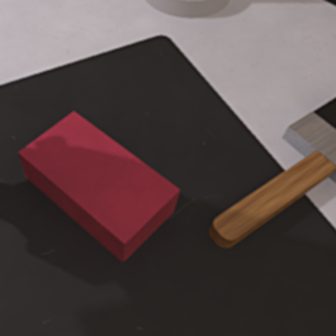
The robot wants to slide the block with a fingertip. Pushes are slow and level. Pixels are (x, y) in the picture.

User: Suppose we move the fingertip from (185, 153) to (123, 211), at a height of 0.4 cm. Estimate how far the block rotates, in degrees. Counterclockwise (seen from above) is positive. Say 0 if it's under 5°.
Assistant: -35
